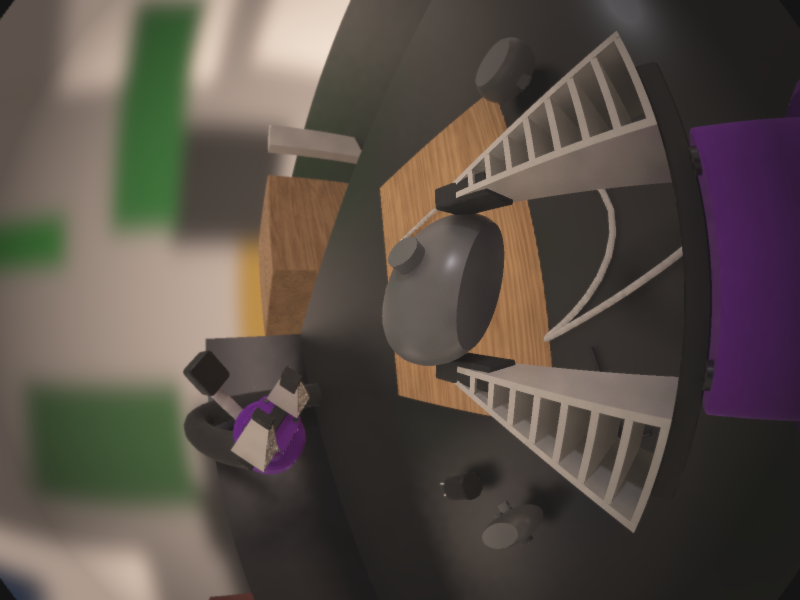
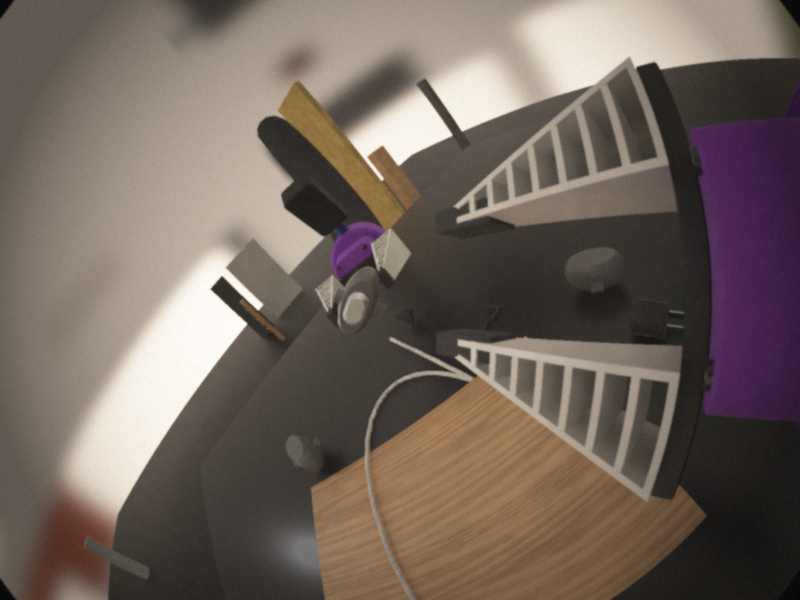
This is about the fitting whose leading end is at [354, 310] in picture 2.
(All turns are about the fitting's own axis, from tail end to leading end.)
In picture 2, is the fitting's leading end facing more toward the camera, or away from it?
Toward
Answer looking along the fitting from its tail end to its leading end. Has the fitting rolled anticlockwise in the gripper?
No
